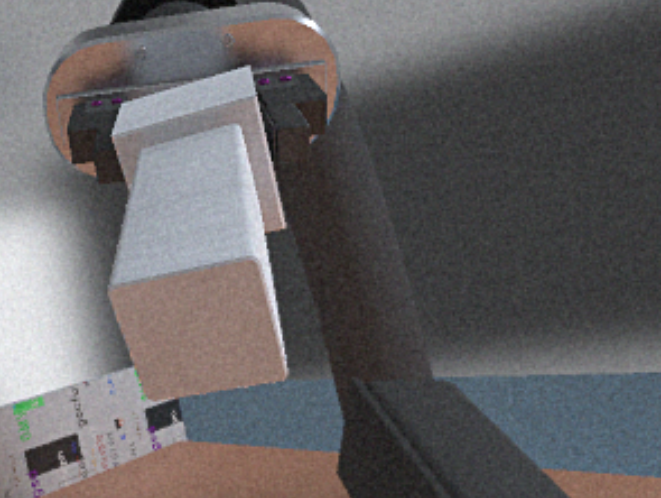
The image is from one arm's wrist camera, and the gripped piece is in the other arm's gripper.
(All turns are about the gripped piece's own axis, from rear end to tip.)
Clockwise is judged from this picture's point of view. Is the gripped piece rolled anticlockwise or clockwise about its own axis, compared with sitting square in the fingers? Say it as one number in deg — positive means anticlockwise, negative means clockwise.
10.4

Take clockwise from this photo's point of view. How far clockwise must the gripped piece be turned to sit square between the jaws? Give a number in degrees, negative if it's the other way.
10.4

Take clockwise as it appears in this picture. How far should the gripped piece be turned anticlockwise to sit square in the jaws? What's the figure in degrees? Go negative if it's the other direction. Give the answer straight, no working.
-10.4

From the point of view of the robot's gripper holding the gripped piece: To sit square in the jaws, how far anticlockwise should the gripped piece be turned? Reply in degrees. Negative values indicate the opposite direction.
10.4
